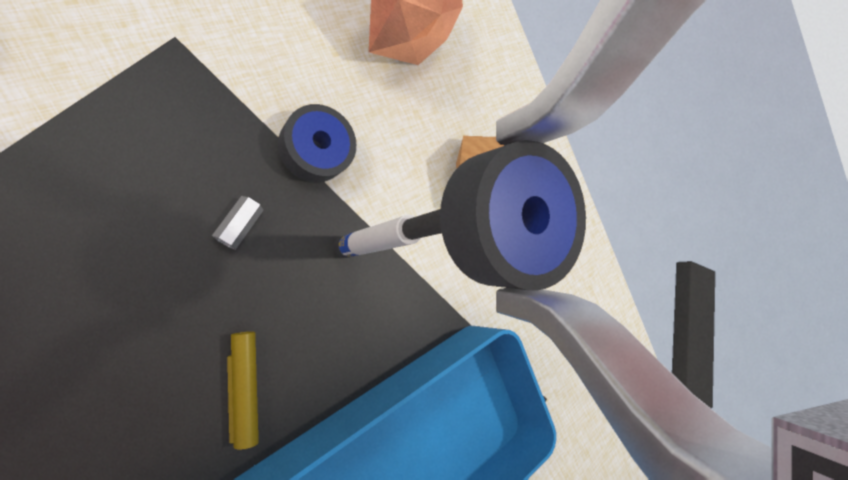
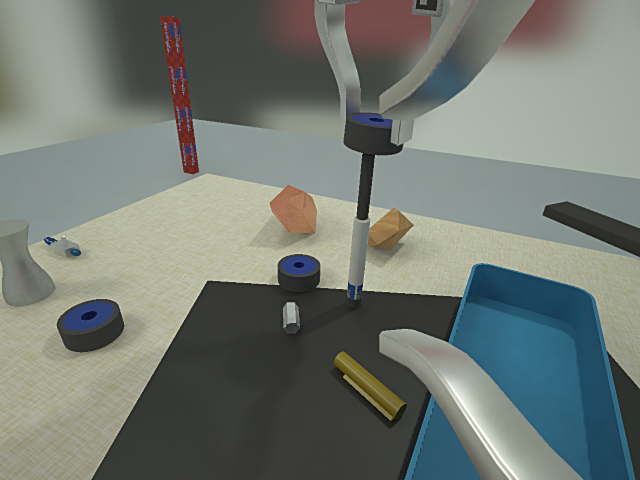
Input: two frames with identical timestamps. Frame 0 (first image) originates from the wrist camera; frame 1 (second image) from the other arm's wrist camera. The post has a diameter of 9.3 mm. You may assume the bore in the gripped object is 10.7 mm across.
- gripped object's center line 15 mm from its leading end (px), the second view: (376,123)
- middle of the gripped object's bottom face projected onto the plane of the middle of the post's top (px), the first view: (481,222)
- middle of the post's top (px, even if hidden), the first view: (484,209)

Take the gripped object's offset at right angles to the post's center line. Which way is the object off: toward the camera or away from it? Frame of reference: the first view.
Toward the camera, 2.5 mm.

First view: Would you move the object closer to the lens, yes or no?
No

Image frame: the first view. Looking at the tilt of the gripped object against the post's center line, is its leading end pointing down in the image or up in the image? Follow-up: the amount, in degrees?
up, 4.3°
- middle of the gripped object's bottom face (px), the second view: (372,145)
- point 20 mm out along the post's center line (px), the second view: (371,124)
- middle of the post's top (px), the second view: (368,153)
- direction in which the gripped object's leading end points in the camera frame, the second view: [-0.08, 0.84, 0.54]
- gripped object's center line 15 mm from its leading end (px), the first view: (529,215)
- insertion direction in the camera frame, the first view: [-0.50, 0.10, 0.86]
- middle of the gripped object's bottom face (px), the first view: (494,219)
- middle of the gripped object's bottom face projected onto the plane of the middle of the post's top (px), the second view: (371,154)

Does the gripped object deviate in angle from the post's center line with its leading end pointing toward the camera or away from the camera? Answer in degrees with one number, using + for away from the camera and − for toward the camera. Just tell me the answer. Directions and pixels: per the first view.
1.1

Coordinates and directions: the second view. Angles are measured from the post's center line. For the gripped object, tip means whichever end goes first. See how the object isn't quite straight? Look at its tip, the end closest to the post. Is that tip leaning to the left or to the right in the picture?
Left
